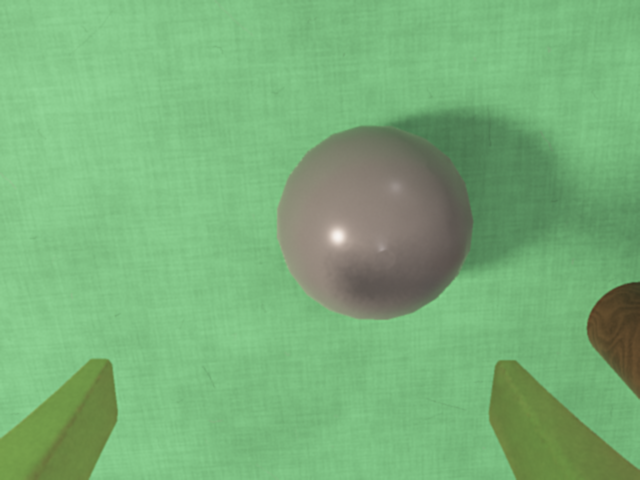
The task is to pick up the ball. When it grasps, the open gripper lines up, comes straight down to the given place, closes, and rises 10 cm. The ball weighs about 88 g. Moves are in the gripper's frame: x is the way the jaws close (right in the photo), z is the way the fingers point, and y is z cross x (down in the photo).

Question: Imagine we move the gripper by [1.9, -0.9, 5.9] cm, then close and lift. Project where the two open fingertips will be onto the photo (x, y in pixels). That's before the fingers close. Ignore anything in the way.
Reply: [234, 249] and [500, 251]

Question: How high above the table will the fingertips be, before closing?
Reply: 5.6 cm

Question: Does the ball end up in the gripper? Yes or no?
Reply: No

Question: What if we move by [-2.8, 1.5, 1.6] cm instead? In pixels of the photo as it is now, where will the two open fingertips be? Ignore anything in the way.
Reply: [27, 402] and [355, 402]

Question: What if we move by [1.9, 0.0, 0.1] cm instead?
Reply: [203, 383] and [574, 384]

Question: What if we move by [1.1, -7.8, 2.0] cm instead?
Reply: [161, 0] and [559, 7]

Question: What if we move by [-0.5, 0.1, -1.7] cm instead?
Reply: [58, 447] and [489, 447]

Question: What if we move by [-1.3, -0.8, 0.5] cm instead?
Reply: [59, 342] and [432, 344]

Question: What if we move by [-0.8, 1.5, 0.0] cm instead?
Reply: [88, 447] and [450, 447]

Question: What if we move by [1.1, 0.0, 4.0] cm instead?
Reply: [198, 304] and [487, 306]

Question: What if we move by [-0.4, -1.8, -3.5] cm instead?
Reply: [1, 422] and [547, 422]
